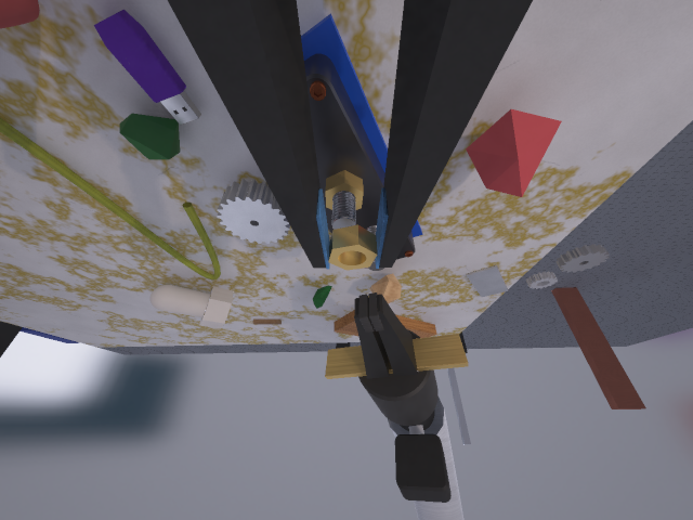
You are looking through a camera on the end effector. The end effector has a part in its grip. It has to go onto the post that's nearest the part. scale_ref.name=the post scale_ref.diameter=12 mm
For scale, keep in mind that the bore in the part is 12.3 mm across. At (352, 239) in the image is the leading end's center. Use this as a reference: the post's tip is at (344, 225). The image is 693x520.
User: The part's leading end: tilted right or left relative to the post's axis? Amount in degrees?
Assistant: 0°
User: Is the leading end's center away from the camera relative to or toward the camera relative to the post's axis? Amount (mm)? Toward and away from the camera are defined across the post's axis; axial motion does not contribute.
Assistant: Toward, 2.1 mm
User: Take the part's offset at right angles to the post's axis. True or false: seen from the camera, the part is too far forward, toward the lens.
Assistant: True
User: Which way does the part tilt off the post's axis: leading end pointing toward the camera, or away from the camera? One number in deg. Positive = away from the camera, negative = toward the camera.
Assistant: -3
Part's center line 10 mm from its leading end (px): (352, 258)
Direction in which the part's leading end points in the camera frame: [0.01, -0.86, 0.51]
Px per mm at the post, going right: 2.1
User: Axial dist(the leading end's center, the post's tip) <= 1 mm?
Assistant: No
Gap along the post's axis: 9.9 mm
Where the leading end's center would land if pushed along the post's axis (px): (351, 222)
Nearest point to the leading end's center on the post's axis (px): (343, 242)
